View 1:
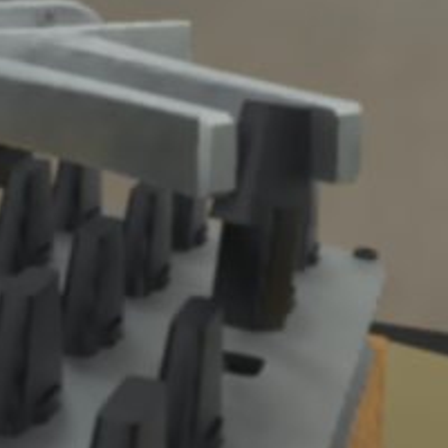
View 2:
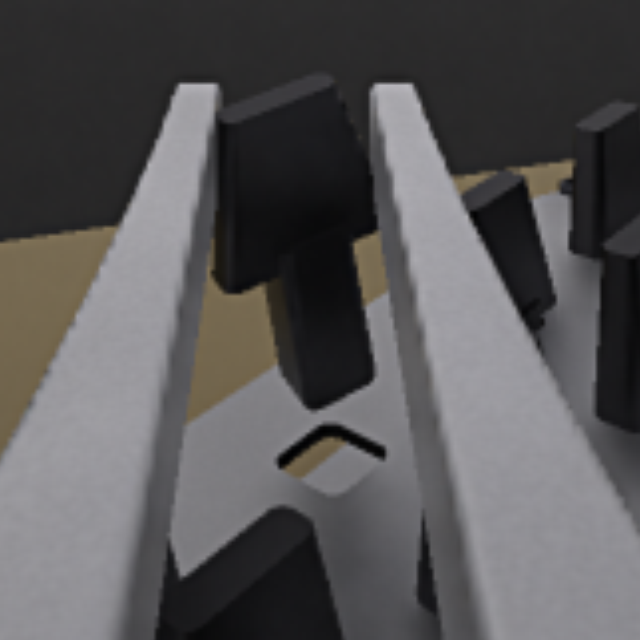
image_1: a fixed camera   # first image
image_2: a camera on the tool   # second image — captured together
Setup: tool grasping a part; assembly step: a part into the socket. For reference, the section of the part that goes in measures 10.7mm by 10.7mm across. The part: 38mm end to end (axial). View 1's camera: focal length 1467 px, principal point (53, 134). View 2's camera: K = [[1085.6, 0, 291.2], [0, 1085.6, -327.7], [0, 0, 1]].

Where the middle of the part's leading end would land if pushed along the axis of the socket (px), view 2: (332, 437)

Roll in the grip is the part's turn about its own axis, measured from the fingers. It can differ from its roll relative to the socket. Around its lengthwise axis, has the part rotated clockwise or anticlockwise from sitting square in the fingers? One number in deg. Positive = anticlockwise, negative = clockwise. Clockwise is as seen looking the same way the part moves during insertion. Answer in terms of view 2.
25
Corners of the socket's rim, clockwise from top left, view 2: (268, 462), (327, 418), (394, 451), (335, 500)

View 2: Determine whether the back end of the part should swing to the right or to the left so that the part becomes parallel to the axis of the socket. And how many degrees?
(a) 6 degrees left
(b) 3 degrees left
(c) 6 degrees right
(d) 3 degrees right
c

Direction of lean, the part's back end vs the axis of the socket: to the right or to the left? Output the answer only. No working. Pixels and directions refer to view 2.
Left
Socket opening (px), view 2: (331, 456)
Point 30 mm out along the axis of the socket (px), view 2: (314, 217)
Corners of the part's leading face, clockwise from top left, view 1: (205, 320), (236, 318), (286, 330), (256, 333)
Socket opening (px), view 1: (229, 362)

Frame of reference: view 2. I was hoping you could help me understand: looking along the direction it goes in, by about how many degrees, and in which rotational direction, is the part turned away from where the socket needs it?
22° clockwise

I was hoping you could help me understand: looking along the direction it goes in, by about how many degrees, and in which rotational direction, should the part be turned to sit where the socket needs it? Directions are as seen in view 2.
22° counterclockwise
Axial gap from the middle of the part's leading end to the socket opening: 0.0080 m
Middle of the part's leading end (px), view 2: (328, 375)
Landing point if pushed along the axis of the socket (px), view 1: (240, 370)
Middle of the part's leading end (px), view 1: (246, 325)

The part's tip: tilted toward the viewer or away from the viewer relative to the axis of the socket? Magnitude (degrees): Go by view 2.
Away, 7 degrees

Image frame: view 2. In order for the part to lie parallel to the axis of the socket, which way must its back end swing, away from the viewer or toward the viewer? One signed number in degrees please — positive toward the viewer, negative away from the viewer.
-7

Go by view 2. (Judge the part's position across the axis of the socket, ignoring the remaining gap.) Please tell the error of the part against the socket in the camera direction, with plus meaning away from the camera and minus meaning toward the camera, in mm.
+3.9 mm
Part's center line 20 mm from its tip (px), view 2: (301, 231)
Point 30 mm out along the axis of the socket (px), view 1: (250, 196)
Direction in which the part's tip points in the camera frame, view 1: [-0.14, 0.99, 0.03]

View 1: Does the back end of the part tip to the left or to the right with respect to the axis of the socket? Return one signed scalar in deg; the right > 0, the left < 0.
1

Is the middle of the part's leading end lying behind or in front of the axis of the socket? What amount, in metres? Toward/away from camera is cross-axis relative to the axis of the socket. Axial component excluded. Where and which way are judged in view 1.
In front, 0.0033 m

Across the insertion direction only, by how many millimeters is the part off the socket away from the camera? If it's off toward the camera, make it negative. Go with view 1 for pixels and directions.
-3.3 mm

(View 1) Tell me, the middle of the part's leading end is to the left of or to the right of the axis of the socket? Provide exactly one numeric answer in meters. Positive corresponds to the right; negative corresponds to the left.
0.0020

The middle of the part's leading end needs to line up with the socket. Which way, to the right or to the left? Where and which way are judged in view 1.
Left
